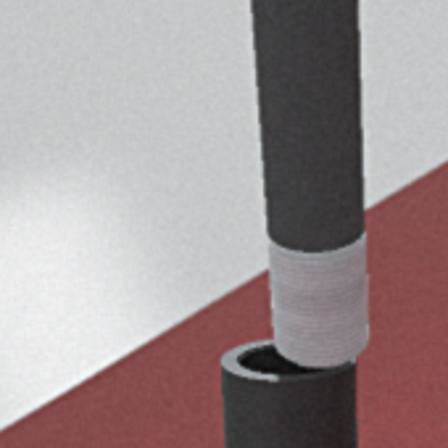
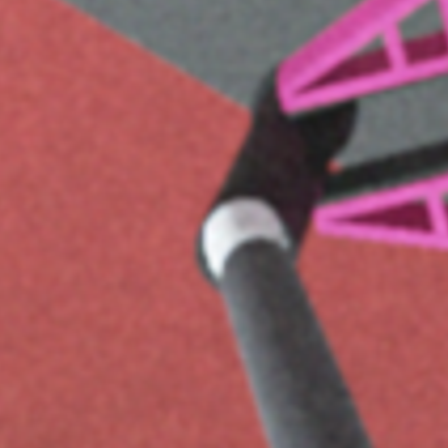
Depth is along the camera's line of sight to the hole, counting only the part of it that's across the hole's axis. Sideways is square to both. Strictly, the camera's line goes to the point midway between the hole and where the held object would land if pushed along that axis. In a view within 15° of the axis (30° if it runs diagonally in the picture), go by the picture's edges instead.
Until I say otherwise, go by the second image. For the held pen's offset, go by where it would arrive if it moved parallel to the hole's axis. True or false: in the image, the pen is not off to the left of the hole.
False

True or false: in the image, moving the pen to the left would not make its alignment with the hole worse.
False

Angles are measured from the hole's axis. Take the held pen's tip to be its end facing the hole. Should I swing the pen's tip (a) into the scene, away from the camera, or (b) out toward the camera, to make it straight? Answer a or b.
b

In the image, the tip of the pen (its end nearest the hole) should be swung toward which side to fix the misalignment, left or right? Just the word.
right

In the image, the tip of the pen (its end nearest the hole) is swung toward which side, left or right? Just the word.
left

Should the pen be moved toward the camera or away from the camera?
away from the camera

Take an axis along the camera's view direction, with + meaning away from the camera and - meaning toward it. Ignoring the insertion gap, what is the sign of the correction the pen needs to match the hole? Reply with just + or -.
+

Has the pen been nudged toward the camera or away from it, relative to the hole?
Toward it
